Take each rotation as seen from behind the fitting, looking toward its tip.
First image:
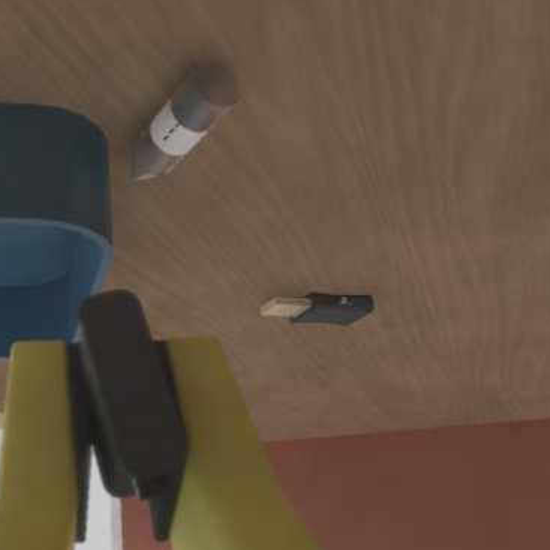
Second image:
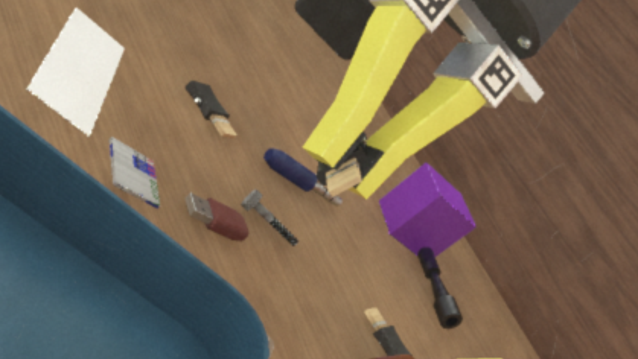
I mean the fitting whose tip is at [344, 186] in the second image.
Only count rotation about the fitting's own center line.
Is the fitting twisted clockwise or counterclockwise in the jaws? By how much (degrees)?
12.4° counterclockwise
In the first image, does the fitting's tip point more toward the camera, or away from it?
Away
